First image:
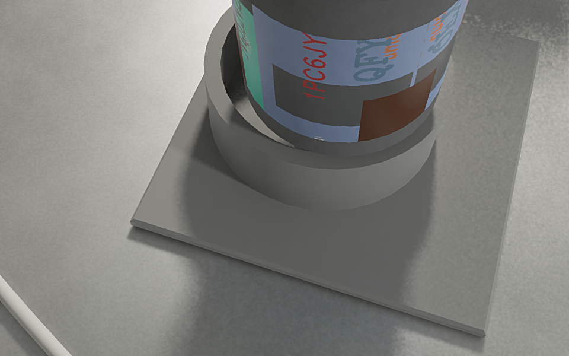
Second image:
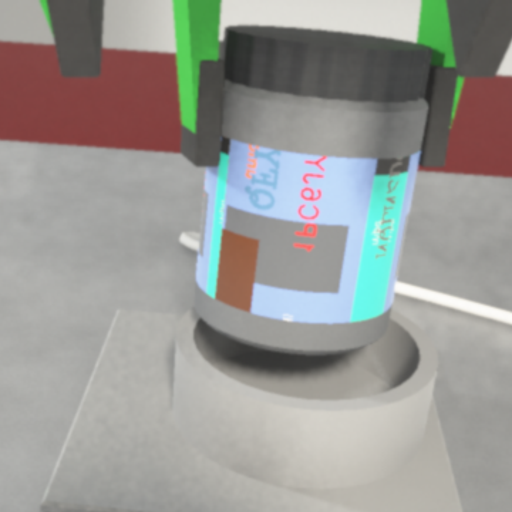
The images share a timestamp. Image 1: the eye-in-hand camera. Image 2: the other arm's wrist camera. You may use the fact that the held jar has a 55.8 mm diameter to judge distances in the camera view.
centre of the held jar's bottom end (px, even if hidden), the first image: (341, 73)
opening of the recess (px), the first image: (329, 61)
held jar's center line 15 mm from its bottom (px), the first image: (343, 40)
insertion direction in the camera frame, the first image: [-0.02, 0.50, 0.87]
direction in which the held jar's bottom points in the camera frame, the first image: [0.03, 0.43, 0.90]
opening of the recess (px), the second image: (305, 340)
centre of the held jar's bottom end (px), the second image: (289, 317)
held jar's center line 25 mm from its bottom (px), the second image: (300, 234)
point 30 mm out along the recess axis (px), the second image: (318, 242)
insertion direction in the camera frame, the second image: [-0.05, 0.88, 0.47]
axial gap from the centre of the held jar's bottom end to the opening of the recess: 3.8 mm
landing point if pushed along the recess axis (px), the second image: (287, 329)
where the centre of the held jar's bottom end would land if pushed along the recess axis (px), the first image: (340, 81)
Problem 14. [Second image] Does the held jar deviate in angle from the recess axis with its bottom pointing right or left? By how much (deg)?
1° left
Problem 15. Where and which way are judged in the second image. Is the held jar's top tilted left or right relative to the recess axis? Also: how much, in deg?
1° right
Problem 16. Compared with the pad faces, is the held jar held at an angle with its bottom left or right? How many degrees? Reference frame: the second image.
2° left
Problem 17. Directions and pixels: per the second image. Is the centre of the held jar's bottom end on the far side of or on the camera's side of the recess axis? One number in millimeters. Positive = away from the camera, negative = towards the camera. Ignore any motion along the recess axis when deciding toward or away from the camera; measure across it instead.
+5.5
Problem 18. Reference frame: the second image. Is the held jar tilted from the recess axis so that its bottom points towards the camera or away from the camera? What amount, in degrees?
5° towards
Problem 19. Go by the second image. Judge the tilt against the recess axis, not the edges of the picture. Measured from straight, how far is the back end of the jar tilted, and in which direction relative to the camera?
5°, away from the camera
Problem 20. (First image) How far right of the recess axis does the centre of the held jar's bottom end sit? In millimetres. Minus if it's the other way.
+4.0
